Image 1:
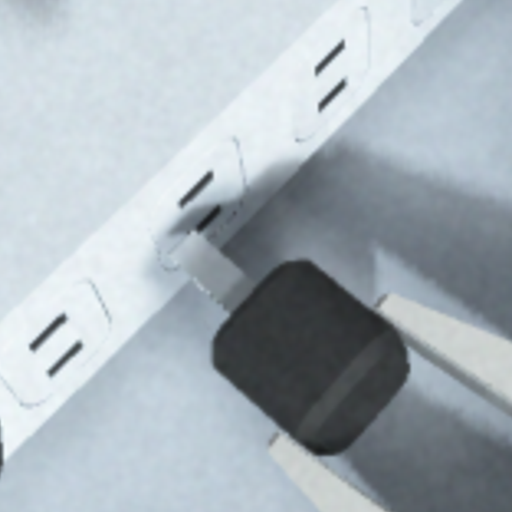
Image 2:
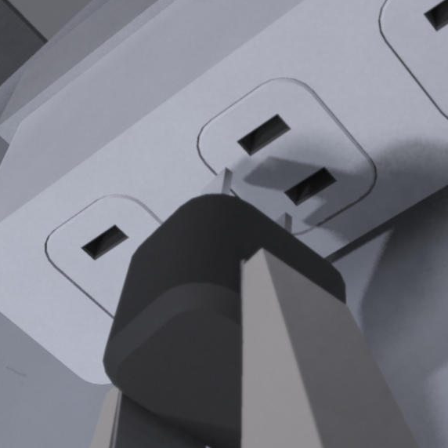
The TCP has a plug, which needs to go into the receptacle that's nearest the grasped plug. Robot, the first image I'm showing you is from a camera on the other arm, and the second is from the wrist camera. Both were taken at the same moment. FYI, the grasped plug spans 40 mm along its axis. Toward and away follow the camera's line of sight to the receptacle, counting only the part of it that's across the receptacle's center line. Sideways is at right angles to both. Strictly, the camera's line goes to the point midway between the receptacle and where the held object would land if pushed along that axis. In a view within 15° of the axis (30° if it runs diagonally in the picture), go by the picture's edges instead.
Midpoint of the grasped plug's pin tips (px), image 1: (191, 254)
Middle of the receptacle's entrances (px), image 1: (200, 206)
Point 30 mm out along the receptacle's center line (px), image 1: (329, 307)
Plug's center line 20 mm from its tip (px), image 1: (274, 326)
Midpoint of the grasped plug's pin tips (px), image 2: (246, 202)
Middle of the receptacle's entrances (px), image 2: (287, 161)
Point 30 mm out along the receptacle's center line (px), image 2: (292, 278)
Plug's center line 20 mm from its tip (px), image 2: (237, 282)
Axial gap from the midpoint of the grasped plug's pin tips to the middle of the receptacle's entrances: 6 mm
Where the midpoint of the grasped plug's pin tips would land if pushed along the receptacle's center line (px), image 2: (247, 183)
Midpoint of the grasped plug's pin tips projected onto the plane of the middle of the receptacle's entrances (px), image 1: (168, 235)
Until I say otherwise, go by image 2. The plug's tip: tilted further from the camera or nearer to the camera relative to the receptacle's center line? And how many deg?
0 degrees
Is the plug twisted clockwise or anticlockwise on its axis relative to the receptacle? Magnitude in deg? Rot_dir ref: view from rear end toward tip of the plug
11 degrees anticlockwise
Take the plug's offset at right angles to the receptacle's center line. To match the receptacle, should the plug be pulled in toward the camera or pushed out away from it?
Pulled in
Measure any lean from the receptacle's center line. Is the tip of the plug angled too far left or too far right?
Too far right
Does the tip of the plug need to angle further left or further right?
Further left
